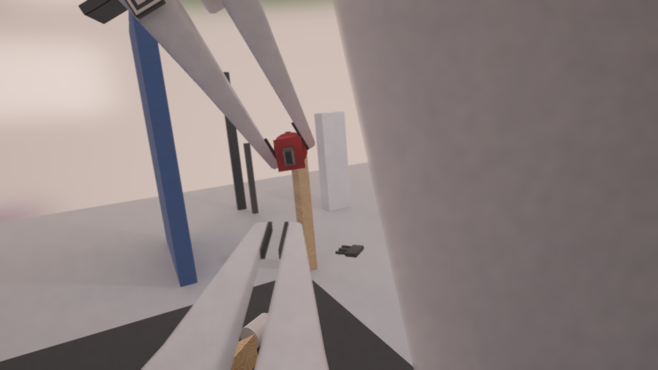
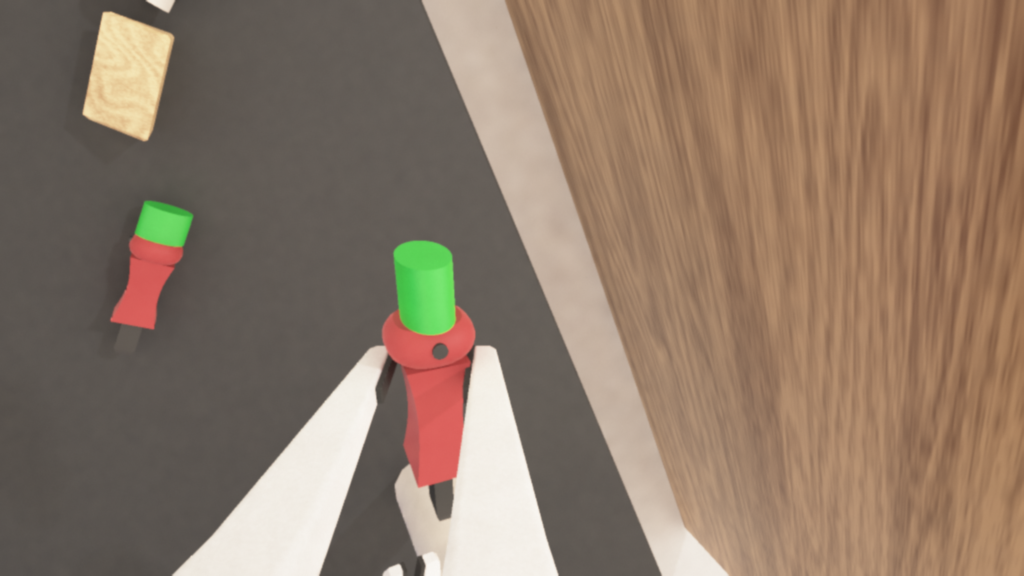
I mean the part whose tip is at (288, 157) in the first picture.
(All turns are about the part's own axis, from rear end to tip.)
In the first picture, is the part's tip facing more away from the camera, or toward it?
toward
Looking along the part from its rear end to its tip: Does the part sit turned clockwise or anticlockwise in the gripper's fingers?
anticlockwise
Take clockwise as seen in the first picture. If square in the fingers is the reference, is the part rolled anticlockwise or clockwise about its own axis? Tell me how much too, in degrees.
clockwise, 22°
